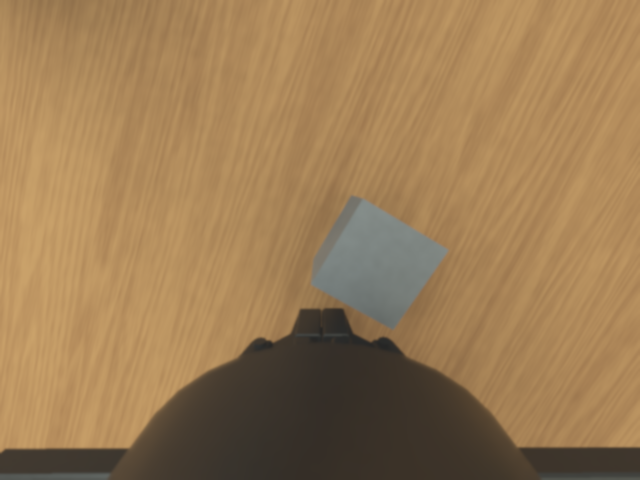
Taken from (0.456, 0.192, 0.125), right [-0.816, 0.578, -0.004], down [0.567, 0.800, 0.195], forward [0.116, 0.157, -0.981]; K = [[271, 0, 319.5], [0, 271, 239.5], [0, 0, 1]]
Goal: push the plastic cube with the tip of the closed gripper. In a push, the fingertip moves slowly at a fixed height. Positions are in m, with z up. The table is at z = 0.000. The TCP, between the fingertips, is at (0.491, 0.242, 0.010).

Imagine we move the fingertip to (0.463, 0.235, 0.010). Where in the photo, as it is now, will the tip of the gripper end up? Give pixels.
(363, 276)

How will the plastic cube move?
It slides, and turns counterclockwise by about 30° (seen from above).

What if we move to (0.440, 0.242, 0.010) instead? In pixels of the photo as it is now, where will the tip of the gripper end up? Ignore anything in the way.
(416, 260)

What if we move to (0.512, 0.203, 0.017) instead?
(225, 286)
